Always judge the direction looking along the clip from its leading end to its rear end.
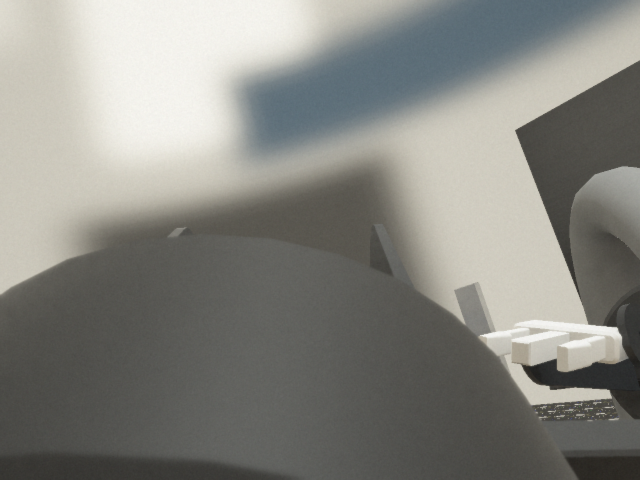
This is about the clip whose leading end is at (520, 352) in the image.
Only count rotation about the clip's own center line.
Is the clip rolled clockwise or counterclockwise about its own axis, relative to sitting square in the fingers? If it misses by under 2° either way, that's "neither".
Clockwise
